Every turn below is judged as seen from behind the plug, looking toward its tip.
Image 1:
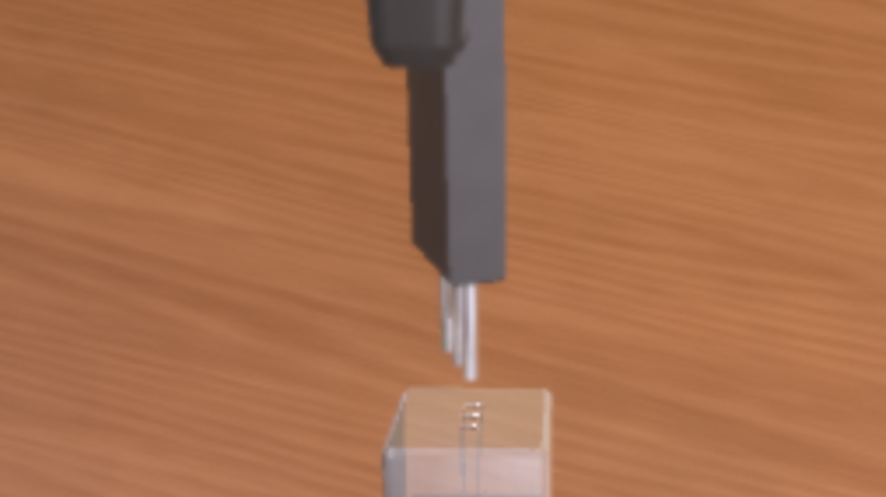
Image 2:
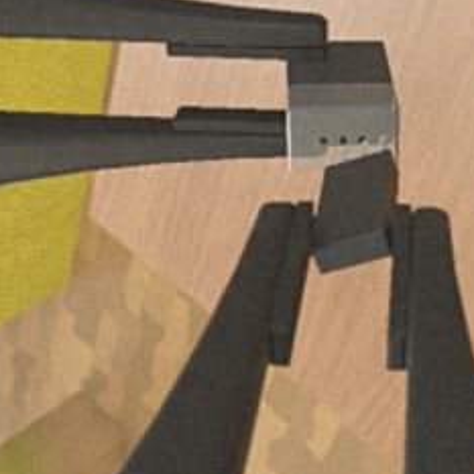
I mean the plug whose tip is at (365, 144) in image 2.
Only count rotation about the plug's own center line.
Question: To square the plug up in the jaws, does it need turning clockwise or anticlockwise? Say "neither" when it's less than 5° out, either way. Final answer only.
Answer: Clockwise

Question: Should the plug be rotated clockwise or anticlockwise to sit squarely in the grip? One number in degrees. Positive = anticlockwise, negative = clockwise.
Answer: -20
